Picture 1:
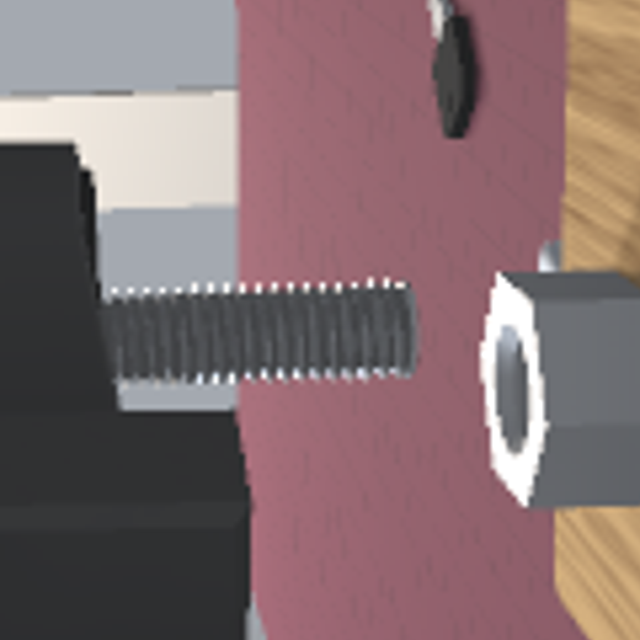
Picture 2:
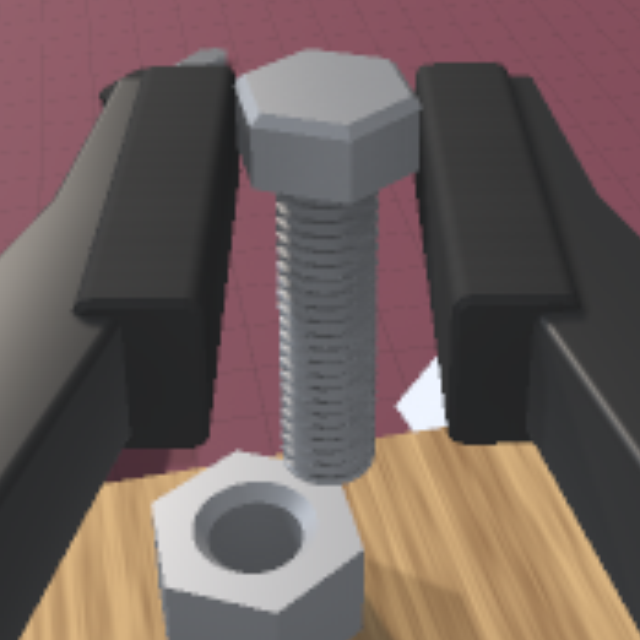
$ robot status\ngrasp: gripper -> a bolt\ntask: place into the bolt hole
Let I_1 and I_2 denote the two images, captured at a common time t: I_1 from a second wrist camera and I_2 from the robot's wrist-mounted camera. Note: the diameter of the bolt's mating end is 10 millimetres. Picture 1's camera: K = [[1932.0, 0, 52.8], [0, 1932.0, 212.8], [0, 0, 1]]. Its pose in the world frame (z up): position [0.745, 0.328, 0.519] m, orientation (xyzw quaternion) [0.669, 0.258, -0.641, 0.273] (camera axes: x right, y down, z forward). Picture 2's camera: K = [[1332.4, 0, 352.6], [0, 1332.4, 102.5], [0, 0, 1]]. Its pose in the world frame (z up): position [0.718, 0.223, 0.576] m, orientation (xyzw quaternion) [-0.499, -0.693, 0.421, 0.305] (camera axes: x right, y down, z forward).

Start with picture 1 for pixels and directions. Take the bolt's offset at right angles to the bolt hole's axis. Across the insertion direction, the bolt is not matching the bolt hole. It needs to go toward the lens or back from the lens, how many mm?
Back from the lens, 5 mm.
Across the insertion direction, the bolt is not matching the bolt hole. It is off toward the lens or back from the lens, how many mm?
Toward the lens, 5 mm.
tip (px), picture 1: (409, 328)
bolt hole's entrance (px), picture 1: (511, 389)
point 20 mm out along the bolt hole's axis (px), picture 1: (315, 396)
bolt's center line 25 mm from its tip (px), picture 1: (157, 337)
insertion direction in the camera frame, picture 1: [1.00, -0.03, 0.03]
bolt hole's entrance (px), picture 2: (255, 525)
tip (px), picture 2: (328, 455)
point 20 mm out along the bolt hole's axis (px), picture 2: (249, 381)
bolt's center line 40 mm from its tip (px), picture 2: (326, 118)
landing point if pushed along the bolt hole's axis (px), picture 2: (329, 534)
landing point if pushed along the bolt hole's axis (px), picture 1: (521, 324)
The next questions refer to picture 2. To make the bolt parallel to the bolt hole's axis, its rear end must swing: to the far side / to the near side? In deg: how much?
0°
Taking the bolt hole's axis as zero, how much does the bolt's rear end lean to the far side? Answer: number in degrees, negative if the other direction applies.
0
